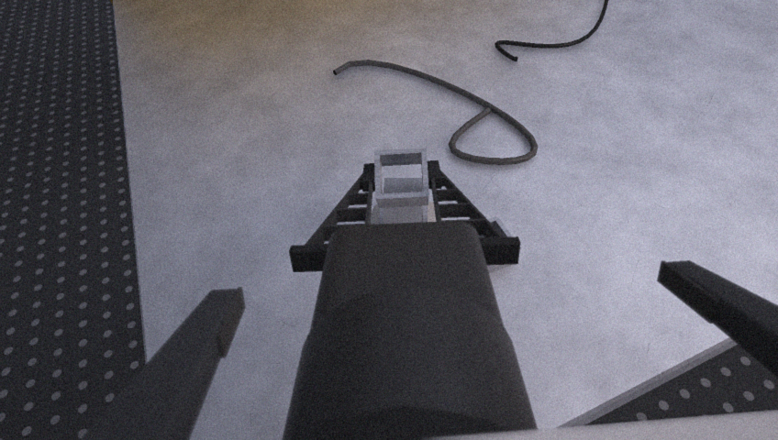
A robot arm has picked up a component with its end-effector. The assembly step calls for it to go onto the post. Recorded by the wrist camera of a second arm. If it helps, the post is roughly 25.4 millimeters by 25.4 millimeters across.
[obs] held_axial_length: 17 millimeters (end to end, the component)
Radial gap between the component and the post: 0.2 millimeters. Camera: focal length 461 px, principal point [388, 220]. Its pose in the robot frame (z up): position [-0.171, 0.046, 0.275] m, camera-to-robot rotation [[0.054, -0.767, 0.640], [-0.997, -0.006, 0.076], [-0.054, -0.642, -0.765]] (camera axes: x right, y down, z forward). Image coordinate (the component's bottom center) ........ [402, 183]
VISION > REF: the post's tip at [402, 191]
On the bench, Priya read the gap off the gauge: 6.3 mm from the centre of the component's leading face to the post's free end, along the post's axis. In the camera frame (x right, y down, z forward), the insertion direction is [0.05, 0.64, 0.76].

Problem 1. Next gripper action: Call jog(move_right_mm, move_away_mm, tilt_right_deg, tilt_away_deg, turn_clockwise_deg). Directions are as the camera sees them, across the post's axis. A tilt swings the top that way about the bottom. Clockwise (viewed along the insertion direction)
jog(0.1, -1.2, 1, 22, 4)

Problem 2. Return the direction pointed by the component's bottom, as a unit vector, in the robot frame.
[0.37, 0.01, -0.93]

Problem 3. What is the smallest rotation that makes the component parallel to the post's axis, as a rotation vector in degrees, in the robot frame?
[0, 22, 0]

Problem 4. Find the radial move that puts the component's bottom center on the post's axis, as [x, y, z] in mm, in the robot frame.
[-1.2, -0.2, 0.0]
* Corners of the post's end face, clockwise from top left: [384, 177], [422, 177], [422, 206], [382, 206]
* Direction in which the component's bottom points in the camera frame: [0.06, 0.31, 0.95]
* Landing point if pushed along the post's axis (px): [402, 190]
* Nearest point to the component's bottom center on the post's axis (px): [402, 184]
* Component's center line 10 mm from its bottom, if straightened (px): [401, 172]
